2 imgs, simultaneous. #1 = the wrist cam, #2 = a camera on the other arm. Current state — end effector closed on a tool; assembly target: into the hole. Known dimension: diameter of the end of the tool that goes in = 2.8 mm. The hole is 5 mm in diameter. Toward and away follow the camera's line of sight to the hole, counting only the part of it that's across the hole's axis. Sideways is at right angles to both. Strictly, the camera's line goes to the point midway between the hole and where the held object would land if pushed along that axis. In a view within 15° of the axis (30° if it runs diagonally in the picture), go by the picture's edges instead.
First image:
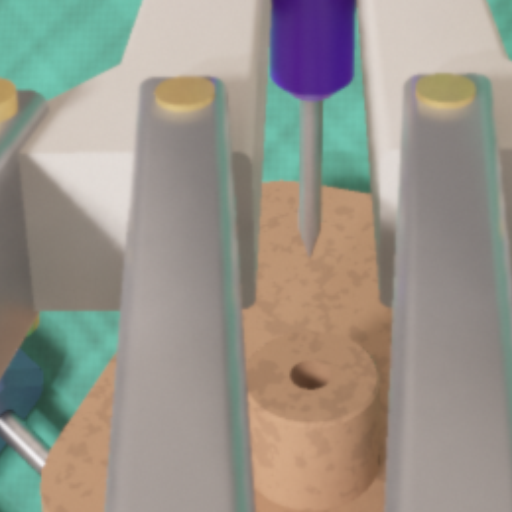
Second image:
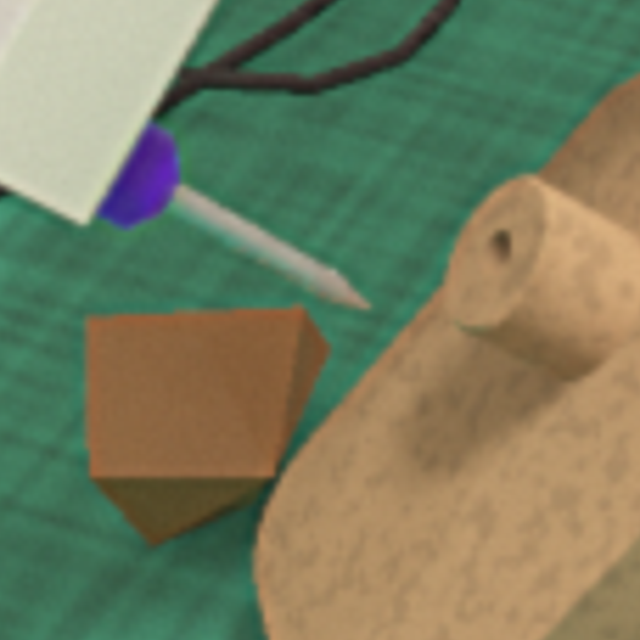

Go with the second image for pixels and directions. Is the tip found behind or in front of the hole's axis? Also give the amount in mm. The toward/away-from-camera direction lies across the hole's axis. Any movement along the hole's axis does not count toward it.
Behind, 1.6 mm
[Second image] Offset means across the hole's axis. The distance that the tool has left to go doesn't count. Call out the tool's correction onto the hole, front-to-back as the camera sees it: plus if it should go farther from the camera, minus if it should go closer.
-1.6 mm
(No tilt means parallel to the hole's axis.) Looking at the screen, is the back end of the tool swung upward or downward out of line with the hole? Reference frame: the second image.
upward
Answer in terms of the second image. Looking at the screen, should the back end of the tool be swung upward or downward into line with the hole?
downward
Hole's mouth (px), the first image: (310, 374)
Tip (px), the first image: (309, 255)
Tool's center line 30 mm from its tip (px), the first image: (312, 43)
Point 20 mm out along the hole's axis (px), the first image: (308, 233)
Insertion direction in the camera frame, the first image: [0.01, 0.93, 0.37]
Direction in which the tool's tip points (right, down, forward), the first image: [-0.01, 0.91, 0.40]
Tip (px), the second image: (367, 307)
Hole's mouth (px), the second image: (495, 253)
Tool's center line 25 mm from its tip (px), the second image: (153, 185)
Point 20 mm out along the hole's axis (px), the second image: (331, 163)
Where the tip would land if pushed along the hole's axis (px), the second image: (440, 344)
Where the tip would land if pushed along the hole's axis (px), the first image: (310, 316)
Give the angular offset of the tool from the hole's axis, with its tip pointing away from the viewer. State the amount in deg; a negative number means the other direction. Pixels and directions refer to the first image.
2
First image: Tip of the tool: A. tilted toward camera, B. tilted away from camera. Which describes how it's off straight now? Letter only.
B
